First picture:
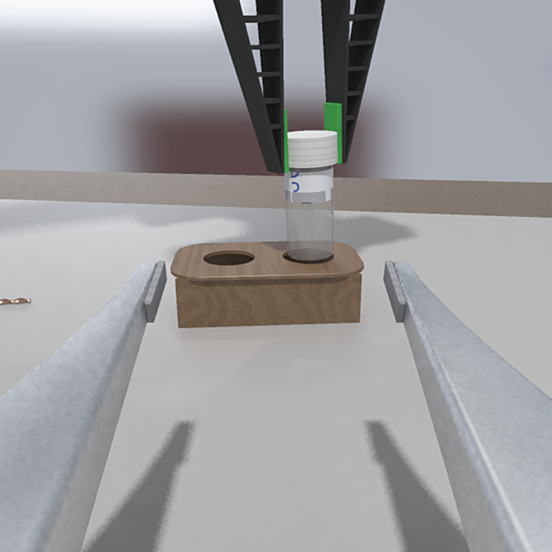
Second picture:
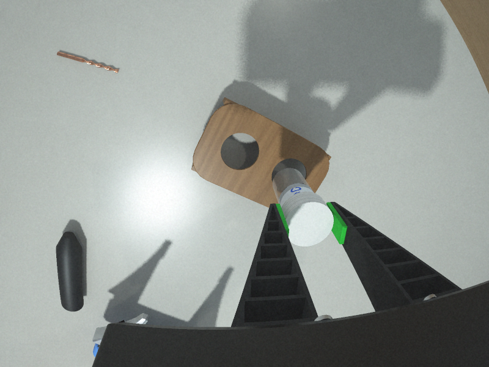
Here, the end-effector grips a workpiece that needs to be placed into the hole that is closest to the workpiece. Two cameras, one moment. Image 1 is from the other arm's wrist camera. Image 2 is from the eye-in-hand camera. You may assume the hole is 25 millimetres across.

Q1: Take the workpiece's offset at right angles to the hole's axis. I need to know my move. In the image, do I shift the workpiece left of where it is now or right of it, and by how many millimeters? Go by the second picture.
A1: Right of it, 1.2 mm
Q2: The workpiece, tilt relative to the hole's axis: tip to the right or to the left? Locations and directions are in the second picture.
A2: right
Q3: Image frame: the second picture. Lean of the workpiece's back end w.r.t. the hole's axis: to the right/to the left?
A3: left
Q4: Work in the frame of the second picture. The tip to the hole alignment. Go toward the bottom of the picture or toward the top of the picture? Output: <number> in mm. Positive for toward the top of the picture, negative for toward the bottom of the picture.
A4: 4.1
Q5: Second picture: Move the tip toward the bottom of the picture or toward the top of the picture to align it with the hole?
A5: up
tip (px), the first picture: (310, 254)
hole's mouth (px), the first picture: (308, 255)
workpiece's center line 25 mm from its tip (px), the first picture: (309, 203)
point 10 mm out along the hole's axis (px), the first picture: (308, 235)
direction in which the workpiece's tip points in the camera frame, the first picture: [0.05, 0.94, 0.35]
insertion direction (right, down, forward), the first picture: [0.01, 0.95, 0.32]
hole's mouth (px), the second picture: (289, 175)
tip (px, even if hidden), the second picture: (288, 182)
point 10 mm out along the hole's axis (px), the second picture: (293, 181)
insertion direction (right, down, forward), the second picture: [-0.10, -0.38, 0.92]
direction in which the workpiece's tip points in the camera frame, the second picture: [-0.05, -0.39, 0.92]
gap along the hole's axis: 1.9 mm
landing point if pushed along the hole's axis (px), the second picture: (287, 181)
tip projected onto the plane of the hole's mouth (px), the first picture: (310, 258)
